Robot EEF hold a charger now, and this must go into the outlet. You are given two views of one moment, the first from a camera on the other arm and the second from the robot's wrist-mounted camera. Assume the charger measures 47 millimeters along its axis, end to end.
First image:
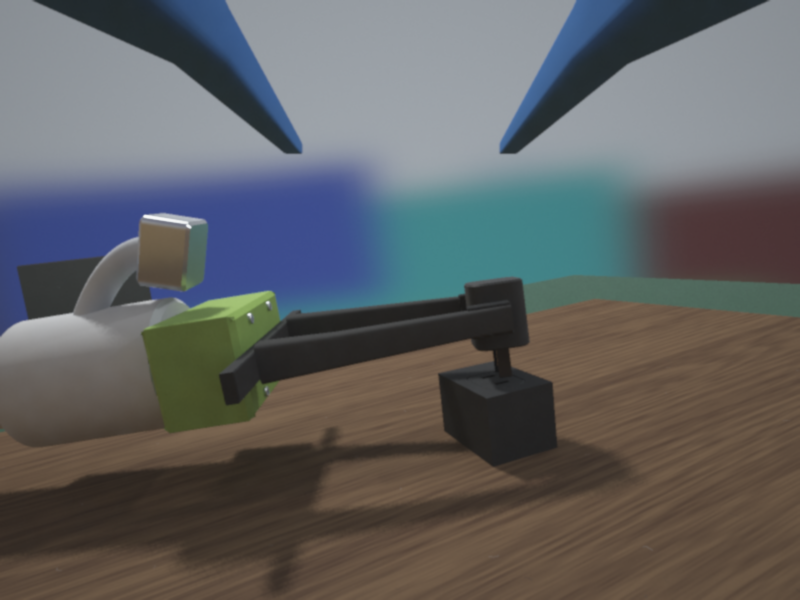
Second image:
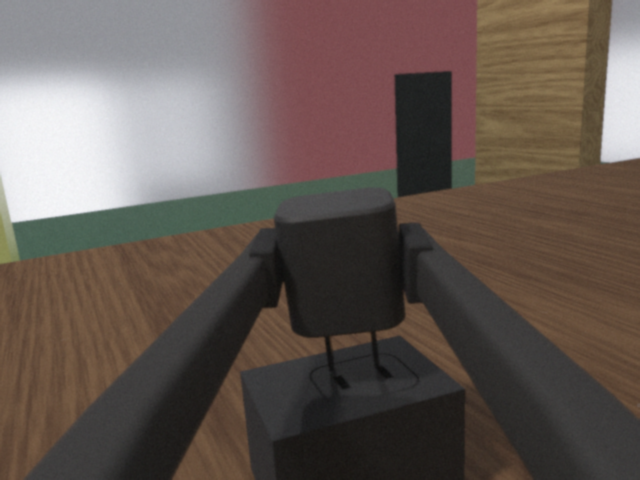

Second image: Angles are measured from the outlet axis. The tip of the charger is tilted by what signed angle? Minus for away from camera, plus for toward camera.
-2°
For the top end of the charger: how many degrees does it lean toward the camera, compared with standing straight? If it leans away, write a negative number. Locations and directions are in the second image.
+2°
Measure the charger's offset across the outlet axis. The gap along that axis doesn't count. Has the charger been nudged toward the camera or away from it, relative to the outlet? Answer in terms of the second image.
Away from it
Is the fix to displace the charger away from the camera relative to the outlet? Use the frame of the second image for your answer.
No
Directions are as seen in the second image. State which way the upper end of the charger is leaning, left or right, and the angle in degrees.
Left, 4 degrees
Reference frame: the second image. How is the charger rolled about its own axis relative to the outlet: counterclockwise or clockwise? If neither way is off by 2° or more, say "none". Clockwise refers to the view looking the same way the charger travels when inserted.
clockwise
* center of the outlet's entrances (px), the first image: (494, 379)
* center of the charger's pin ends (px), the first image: (503, 374)
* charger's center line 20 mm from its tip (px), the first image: (498, 335)
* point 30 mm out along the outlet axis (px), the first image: (489, 320)
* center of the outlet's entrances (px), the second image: (363, 377)
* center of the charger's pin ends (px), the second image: (353, 363)
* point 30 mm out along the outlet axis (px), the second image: (358, 274)
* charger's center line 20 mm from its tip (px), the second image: (345, 298)
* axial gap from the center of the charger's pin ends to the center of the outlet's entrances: 0.0016 m
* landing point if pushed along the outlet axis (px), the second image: (354, 368)
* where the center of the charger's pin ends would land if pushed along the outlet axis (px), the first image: (503, 377)
